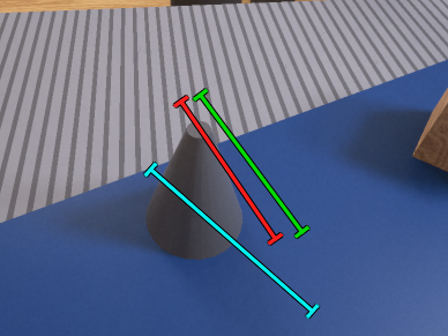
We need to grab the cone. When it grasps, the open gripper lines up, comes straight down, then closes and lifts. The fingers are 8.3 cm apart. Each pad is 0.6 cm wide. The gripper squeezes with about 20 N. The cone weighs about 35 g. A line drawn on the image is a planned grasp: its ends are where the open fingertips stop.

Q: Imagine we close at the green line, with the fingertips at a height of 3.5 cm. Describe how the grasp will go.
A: The fingers miss it, and close on air.
